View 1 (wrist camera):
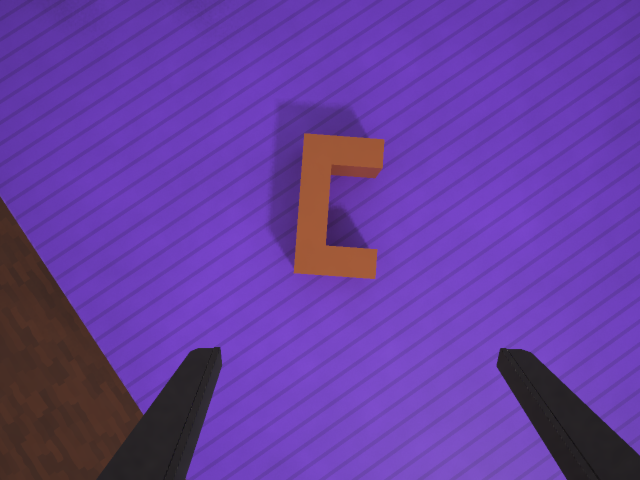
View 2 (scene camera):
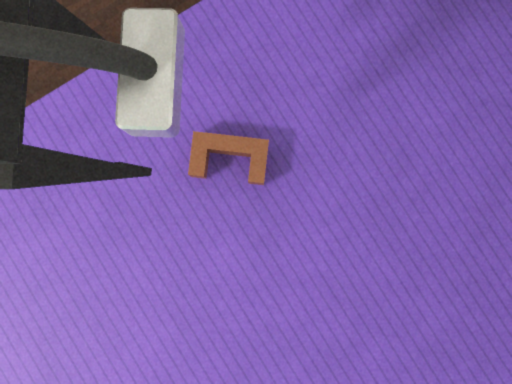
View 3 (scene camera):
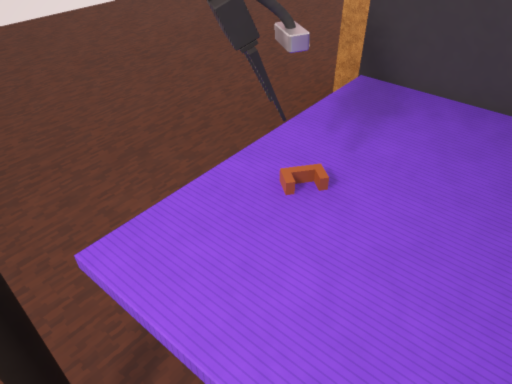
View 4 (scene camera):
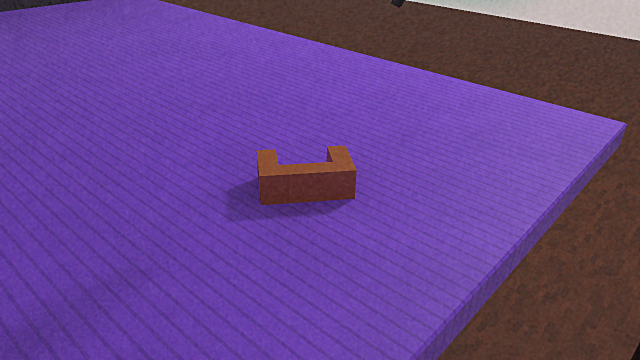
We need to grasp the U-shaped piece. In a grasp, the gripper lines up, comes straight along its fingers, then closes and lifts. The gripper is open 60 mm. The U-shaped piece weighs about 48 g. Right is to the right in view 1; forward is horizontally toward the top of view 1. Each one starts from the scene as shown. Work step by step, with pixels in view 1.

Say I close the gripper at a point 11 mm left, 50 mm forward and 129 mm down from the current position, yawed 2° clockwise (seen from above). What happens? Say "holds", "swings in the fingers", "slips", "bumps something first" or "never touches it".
Open fingertips: (258, 203) and (368, 208)
Their height above the table: 21 mm
Way in: clear.
The fingers overlap it by 7 mm from their tips.
Width at the pads: 15 mm
Once gripped, the pads press on it head-on.
Weight: about 48 g
Center of mass: (330, 208)
The pads can hold that.
Answer: holds

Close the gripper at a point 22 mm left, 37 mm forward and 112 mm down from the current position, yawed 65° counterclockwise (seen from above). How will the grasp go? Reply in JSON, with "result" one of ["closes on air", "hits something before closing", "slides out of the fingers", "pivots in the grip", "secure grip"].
Open fingertips: (264, 281) and (317, 173)
Their height above the table: 38 mm
Way in: clear.
Between the pads: nothing. They close 12 mm short of it.
Answer: {"result": "closes on air"}

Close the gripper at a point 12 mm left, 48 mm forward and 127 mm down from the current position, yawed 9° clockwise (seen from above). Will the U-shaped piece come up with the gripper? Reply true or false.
Open fingertips: (255, 200) and (365, 219)
Their height above the table: 23 mm
Way in: clear.
The fingers overlap it by 4 mm from their tips.
Width at the pads: 15 mm
Once gripped, the pads press on it head-on.
Weight: about 48 g
Center of mass: (330, 208)
The pads can hold that.
Answer: true
